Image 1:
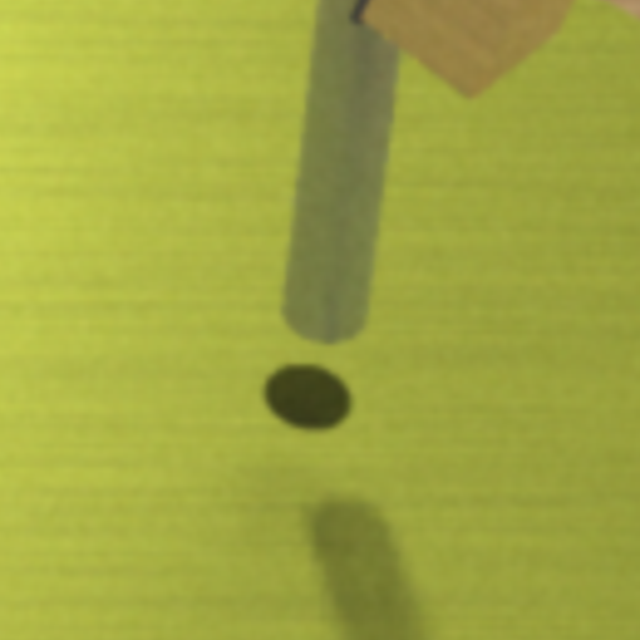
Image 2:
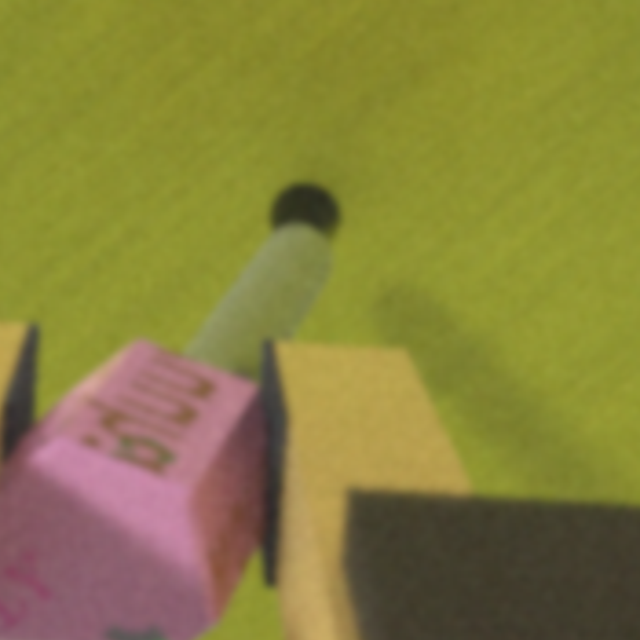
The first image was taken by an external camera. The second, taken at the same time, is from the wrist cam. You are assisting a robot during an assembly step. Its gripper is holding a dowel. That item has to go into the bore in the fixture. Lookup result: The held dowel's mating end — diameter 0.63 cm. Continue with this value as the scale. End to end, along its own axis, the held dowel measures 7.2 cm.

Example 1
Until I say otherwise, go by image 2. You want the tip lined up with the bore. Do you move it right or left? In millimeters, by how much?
left, 0.5 mm
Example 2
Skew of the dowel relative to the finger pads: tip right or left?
right
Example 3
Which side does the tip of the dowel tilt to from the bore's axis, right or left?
right
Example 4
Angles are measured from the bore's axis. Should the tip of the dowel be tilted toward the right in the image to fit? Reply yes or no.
no
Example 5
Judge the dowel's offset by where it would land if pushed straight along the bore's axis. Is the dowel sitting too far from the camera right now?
Yes
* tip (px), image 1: (324, 313)
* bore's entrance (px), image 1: (307, 396)
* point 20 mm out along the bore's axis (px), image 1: (349, 218)
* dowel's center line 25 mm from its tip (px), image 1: (354, 64)
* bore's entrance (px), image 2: (305, 217)
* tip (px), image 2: (298, 259)
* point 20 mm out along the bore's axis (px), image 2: (286, 279)
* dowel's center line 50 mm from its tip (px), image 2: (170, 447)
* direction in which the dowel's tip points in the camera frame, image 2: [0.13, -0.33, 0.93]
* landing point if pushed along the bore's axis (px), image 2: (307, 228)
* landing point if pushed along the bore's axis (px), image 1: (302, 406)
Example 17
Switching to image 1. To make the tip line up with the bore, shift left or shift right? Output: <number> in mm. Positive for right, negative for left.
+0.2
